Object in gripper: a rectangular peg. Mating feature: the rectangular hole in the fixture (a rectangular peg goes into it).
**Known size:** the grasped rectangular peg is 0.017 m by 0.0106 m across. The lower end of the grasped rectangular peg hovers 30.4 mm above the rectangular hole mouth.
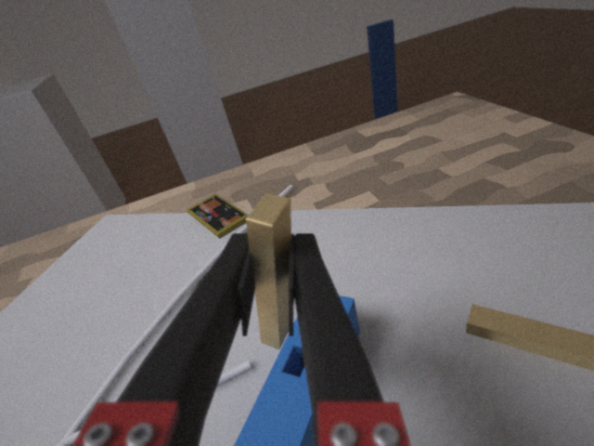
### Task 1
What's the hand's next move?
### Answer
Tilt the rectangular peg's tail end 9.5° to the left and 9.2° away from the viewer, pivoting on its tip. Move the rectangular peg 4.8 mm to the right and 1.4 mm away from the viewer. Then push it straight in.
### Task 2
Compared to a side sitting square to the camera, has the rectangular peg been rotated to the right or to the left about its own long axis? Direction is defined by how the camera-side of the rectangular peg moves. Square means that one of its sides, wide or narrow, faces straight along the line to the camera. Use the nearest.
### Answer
Left
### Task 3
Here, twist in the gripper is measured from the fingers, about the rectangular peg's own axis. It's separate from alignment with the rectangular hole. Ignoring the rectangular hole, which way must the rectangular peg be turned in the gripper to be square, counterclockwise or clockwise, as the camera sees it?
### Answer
It must be turned counterclockwise in the gripper.
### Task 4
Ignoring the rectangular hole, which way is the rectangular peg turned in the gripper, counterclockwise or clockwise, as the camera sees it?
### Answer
It's turned clockwise in the gripper.
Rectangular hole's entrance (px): (296, 360)
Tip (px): (277, 333)
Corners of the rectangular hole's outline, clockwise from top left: (294, 345), (311, 349), (299, 376), (281, 371)
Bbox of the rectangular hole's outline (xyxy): [281, 345, 311, 376]
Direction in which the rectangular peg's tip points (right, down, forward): [0.00, 0.75, 0.67]
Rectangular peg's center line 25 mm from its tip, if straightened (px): (265, 301)
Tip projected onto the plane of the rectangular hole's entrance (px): (289, 365)
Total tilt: 13.2°
